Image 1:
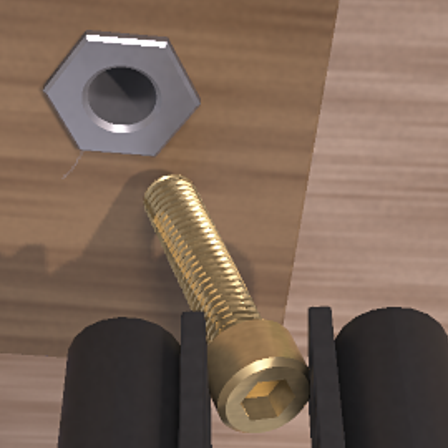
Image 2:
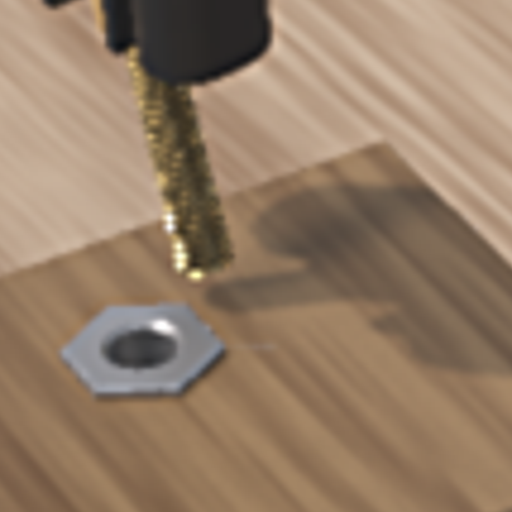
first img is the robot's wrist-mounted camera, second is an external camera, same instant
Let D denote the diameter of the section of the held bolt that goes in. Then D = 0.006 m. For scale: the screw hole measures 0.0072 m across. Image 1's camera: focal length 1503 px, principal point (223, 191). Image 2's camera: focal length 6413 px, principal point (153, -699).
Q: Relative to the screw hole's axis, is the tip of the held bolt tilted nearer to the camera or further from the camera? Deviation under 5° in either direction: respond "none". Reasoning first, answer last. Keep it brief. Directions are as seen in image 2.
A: If it were straight, the held bolt would be seen about 56° from end-on
It's seen about 71° from end-on
Its tail end leans 71 - 56 = 15° further from the camera, so its tip points nearer to the camera
Answer: Nearer
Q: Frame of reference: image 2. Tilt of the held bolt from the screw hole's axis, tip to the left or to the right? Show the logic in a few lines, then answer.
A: Tip at (207, 266)
10 mm back along its center line: (183, 173)
If it were straight, that would be at (198, 182)
The difference has a component of 13.7 px to the left
At about 10.02 px/mm, that's 13.7 / 10.02 = 1.4 mm
Its tail end leans asin(1.4 / 10) = 8° that way, so its tip points to the right
Answer: Right
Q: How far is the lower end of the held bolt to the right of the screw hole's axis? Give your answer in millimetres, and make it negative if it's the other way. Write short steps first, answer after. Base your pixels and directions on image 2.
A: Tip at (207, 266), screw hole at (142, 344)
Gap along the axis ≈ 2.0 mm
Pushed straight in, it lands at (208, 282)
Its miss has a component of 73.1 px to the right
Scale that way ≈ 10.03 px/mm
Offset = 73.1 / 10.03 = 7.3 mm
Answer: 7.3
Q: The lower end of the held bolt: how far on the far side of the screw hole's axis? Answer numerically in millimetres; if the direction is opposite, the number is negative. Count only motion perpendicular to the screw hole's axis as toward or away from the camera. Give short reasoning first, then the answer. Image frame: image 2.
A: Image 2: tip at (207, 266), screw hole at (142, 344)
Image 1: tip at (168, 195), screw hole at (121, 99)
Let g be the gap along the axis, d the offset away from image 2's camera, and s the offset to the right in image 2
s ≈ 7.3 mm
In image 2 it looks 7.0 mm out along the axis: 0.82 g + 0.57 d = 7.0
In image 1 it looks 5.9 mm across the axis (right is positive): 0.92 d - 0.39 s = 5.9
Solving: g = 1.9 mm, d = 9.5 mm
Answer: 9.5
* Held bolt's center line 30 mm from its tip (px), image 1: (258, 381)
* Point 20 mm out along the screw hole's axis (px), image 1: (111, 215)
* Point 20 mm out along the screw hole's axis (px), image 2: (123, 175)
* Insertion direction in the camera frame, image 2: [0.09, 0.90, 0.43]
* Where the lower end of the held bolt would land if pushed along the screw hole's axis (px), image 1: (169, 184)
